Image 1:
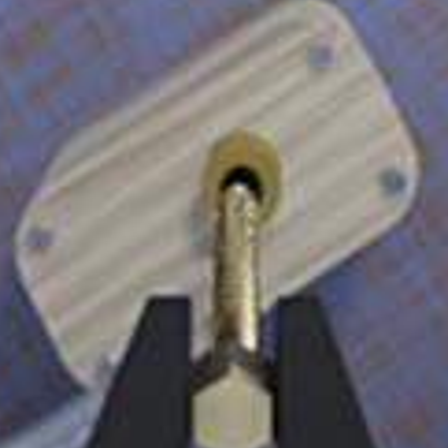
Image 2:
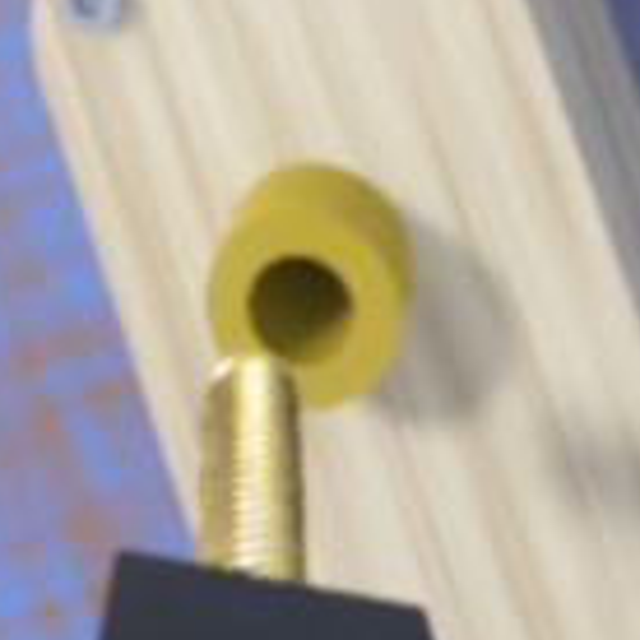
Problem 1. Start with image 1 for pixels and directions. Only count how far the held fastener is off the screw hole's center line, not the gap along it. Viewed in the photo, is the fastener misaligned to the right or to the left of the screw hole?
Left
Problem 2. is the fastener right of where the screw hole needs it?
no
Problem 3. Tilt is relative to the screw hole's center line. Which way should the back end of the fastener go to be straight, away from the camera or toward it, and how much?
Toward the camera, 11 degrees.
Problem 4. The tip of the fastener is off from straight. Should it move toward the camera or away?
away
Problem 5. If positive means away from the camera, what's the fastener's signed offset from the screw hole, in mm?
-1.0 mm
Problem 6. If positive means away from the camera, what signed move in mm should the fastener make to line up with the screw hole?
+1.0 mm
